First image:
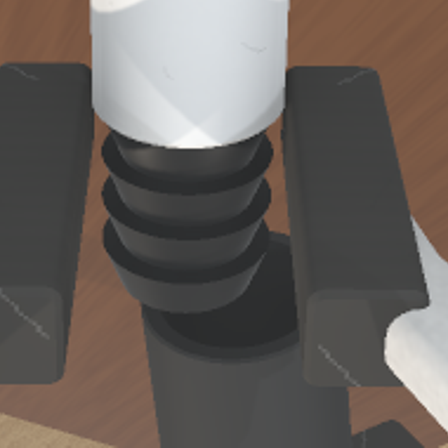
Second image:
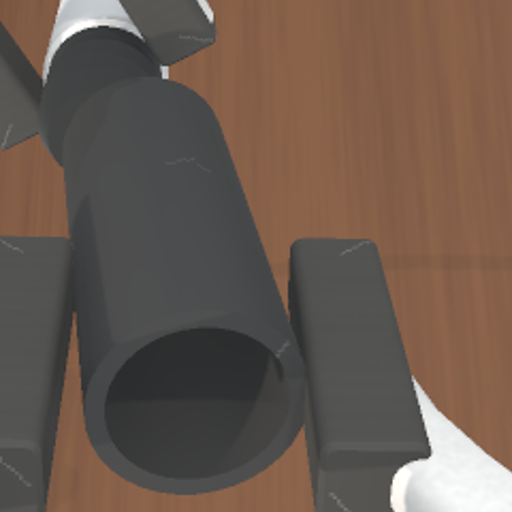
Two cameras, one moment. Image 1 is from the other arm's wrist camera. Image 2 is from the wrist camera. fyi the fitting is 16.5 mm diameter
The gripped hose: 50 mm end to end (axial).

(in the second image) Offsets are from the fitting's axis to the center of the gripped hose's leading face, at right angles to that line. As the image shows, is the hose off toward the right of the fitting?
Yes

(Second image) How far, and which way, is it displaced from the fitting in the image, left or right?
6 mm right

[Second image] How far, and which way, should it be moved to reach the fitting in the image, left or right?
6 mm left

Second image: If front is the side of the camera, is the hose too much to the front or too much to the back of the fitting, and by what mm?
Too much to the front, 1 mm.

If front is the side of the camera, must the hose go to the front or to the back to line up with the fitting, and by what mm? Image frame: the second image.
To the back, 1 mm.

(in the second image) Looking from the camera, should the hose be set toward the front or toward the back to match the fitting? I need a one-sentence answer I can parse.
It should be set toward the back.

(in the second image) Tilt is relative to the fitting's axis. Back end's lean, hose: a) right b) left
a

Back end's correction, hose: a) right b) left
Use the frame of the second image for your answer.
b

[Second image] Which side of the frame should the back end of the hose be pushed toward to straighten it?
Left
